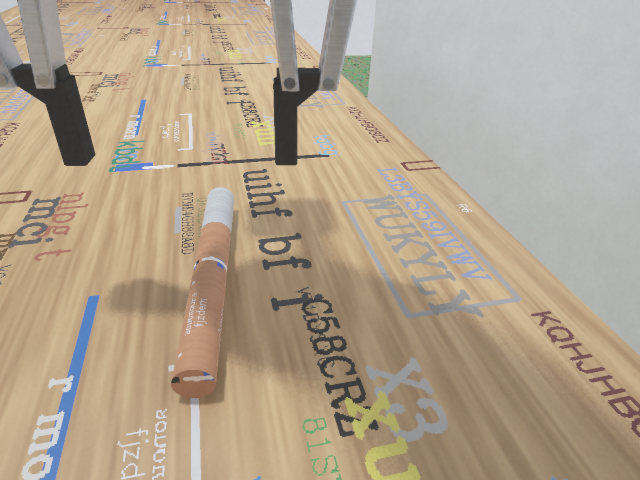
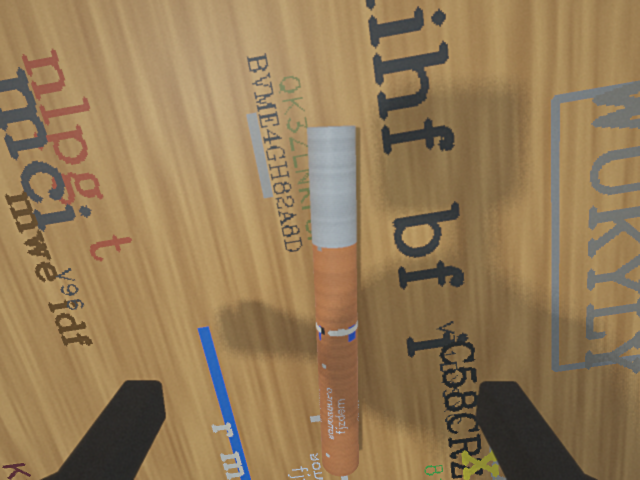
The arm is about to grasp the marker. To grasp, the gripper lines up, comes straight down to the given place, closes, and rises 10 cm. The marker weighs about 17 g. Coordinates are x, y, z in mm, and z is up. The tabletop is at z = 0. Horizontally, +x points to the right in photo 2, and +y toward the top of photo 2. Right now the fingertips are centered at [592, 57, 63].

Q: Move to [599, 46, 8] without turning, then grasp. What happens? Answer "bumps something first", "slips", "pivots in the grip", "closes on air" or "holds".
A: holds

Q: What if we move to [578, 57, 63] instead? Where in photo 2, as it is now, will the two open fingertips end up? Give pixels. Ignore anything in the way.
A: [112, 399] and [423, 400]

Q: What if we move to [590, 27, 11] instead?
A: [216, 374] and [414, 375]

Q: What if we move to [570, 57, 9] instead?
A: [159, 304] and [366, 305]

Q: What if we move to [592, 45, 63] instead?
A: [170, 438] and [471, 439]
